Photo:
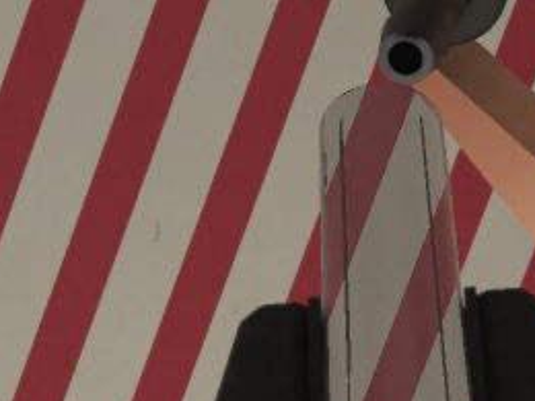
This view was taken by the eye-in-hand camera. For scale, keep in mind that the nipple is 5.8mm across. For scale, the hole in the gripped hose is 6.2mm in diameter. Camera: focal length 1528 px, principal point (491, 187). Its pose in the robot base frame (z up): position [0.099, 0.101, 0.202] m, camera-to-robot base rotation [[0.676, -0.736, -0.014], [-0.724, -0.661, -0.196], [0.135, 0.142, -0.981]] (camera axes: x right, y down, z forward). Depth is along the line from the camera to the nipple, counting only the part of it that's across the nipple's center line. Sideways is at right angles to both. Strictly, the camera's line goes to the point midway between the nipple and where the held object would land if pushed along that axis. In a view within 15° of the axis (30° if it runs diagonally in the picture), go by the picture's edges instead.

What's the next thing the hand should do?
Tilt the gripped hose's rear end 19° left and 12° towards the camera, pivoting on its leading end. Shift the gripped hose 0.8 mm left and 1.4 mm towards the camera. Then guide it straight on.

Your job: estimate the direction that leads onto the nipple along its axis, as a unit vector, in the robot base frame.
[0.36, 0.00, -0.93]

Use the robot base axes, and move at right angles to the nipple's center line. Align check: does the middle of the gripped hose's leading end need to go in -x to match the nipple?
no

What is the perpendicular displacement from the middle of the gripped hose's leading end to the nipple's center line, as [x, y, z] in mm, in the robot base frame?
[1.0, 1.2, 0.4]

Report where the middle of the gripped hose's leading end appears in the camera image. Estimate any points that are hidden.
(381, 128)

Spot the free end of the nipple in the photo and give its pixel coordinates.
(405, 58)

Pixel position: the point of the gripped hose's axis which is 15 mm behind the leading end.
(390, 273)

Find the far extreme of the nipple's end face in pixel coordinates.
(393, 81)

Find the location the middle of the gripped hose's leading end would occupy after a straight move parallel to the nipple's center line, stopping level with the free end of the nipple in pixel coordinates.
(407, 77)

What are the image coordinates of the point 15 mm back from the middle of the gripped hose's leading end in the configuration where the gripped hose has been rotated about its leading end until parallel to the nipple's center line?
(338, 212)

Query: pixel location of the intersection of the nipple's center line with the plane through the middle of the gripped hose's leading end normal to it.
(379, 108)
